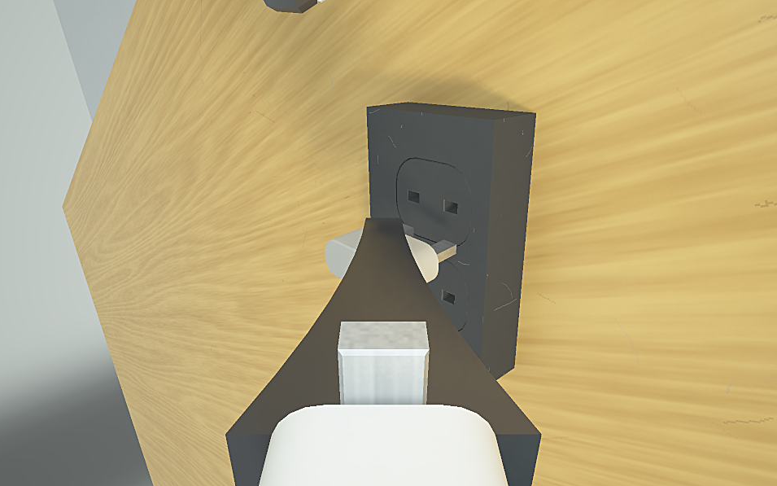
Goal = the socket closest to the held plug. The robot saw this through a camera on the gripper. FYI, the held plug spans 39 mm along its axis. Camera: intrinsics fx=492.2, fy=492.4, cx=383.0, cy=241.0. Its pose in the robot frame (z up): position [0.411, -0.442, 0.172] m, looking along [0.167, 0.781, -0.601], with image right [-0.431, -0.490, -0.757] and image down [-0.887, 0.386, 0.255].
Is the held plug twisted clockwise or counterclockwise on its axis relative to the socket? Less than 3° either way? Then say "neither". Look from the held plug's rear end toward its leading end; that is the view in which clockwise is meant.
clockwise
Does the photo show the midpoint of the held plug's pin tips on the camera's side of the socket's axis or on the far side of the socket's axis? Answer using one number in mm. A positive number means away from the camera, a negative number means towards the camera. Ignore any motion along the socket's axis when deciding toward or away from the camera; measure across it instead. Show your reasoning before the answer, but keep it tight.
Leading end at (428, 237), socket at (431, 202)
Gap along the axis ≈ 11.5 mm
Pushed straight in, it lands at (448, 230)
Its miss has a component of 7.4 px towards the camera
Scale that way ≈ 1.65 px/mm
Offset = 7.4 / 1.65 = 4.5 mm
So: -4.5
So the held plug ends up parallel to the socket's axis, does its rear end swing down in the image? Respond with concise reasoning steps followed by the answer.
Leading end at (428, 237)
10 mm back along its center line: (412, 245)
If it were straight, that would be at (411, 244)
The difference has a component of 1.6 px down in the image
At about 2.54 px/mm, that's 1.6 / 2.54 = 0.6 mm
Its rear end leans asin(0.6 / 10) = 3° that way, so its leading end points up in the image
So: no
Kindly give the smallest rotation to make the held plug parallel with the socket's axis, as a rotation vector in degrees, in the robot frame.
[-3, 4, 0]
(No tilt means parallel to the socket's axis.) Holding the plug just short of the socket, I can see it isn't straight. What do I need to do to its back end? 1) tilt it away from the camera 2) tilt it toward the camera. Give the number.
1
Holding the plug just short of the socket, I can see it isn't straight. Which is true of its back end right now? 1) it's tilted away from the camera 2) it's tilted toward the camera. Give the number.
2
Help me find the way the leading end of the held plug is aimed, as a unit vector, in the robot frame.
[0.07, 0.04, -1.00]
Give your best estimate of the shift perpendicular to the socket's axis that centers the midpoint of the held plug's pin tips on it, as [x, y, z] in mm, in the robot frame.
[14.5, 1.3, 0.0]
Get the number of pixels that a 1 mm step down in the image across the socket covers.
2.3
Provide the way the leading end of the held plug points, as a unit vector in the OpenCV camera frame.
[0.70, -0.30, 0.65]
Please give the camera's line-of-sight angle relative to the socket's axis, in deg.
46°
